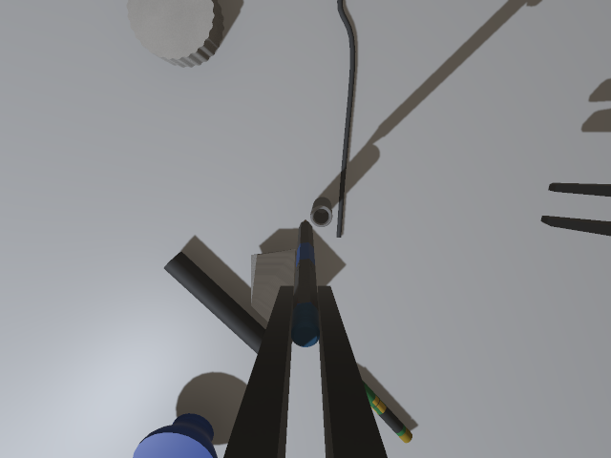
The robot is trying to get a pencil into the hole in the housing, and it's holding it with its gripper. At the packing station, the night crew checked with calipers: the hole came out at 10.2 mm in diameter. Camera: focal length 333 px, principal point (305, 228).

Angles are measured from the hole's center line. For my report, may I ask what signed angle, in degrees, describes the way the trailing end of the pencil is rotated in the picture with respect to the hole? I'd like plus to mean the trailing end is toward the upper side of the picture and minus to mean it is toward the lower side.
-4°

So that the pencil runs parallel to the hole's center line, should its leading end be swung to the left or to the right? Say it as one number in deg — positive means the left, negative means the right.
-4

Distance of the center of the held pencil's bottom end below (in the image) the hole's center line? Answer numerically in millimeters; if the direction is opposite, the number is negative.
1.9

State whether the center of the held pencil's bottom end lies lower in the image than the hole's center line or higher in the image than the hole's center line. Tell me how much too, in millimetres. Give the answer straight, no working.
Lower, 1.9 mm
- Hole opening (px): (321, 216)
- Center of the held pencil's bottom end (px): (305, 220)
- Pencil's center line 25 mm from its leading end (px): (305, 231)
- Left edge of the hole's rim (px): (313, 216)
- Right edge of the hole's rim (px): (329, 216)
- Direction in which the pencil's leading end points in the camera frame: [0.00, -0.28, 0.96]

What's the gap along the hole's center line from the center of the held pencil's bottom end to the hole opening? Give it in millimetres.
Unclear when looking along the axis: roughly 0 to 14 mm. A look from the side would settle it.
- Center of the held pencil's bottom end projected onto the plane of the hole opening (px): (305, 219)
